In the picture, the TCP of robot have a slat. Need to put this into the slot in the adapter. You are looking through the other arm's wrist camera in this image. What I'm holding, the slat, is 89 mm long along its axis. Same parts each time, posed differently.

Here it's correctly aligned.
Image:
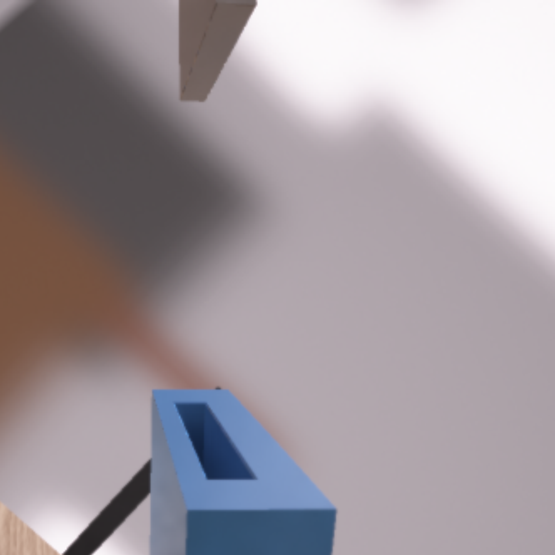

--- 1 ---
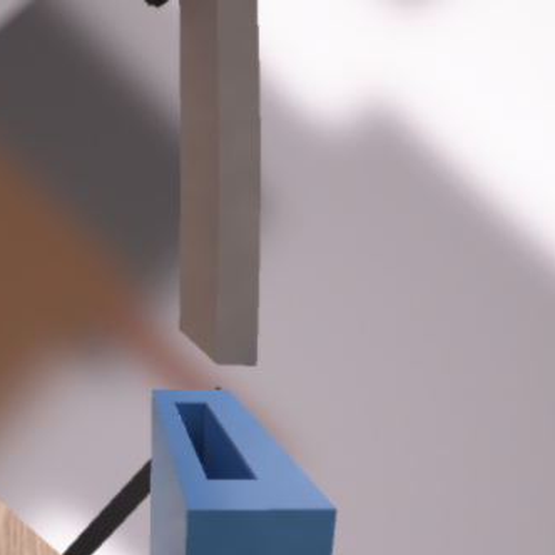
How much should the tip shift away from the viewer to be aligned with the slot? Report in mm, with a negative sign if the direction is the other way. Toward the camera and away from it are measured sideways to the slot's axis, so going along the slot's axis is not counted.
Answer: 0
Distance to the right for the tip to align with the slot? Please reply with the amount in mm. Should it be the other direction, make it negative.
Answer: 0
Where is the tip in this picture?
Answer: (209, 344)
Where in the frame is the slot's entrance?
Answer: (206, 432)
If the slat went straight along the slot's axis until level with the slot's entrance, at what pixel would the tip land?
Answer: (206, 432)

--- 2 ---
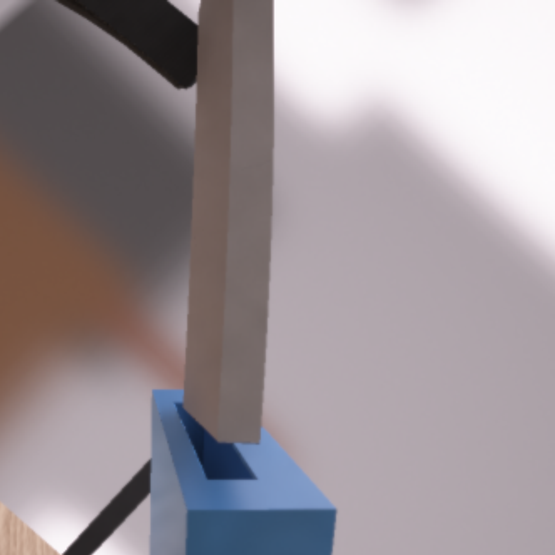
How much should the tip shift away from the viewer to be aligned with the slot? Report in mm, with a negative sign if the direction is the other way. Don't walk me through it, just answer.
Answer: 8
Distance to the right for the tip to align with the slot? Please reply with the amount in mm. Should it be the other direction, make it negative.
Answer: -1
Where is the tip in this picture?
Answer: (212, 421)
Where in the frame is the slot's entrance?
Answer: (206, 432)
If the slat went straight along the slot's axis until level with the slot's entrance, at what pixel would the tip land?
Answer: (211, 442)

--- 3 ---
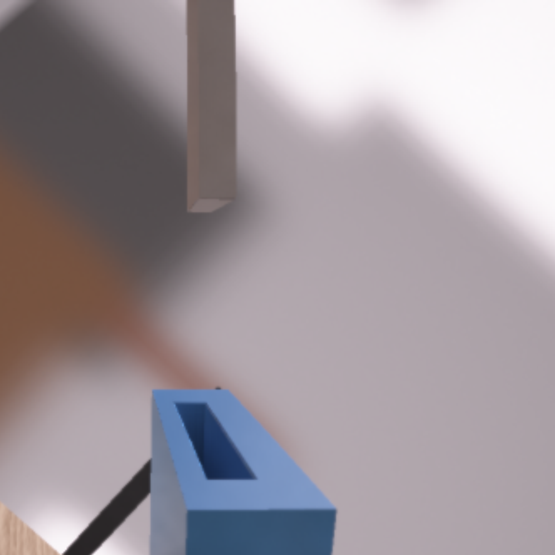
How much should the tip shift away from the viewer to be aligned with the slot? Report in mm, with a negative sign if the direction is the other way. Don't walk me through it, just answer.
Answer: -13
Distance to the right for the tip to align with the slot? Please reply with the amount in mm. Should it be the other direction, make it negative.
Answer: 1
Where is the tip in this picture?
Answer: (206, 207)
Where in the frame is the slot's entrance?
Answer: (206, 432)
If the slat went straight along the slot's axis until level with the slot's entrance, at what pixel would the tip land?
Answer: (203, 417)

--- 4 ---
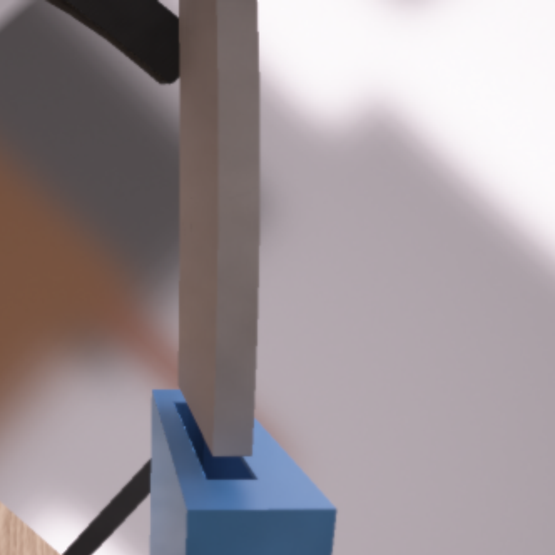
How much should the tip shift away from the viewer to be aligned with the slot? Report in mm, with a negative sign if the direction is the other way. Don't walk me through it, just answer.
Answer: 0
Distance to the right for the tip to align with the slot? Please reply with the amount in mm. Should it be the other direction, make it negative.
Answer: 0
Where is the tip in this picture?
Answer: (207, 413)
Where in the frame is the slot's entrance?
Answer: (206, 432)
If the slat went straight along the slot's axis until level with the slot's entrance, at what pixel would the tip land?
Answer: (206, 432)

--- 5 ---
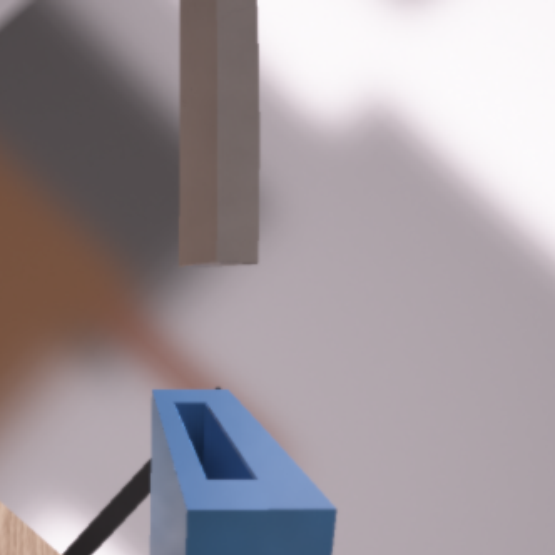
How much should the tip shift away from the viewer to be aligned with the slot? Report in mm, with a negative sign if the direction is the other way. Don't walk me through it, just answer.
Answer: 0
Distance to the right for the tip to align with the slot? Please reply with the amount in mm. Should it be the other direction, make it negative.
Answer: 0
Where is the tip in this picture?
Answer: (209, 265)
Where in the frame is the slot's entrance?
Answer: (206, 432)
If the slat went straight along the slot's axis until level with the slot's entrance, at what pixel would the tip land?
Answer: (205, 432)

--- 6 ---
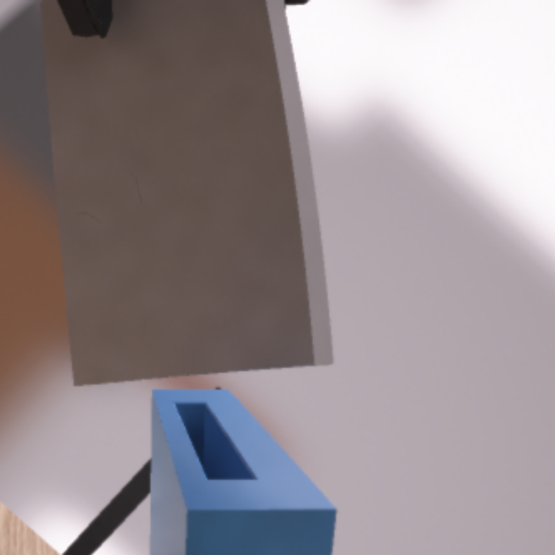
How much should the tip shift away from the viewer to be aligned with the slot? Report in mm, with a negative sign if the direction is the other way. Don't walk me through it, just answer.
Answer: -1
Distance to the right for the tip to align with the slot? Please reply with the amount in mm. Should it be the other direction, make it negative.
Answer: 4
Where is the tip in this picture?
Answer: (185, 375)
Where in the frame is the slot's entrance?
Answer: (206, 432)
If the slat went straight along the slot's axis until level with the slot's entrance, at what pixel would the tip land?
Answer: (184, 430)
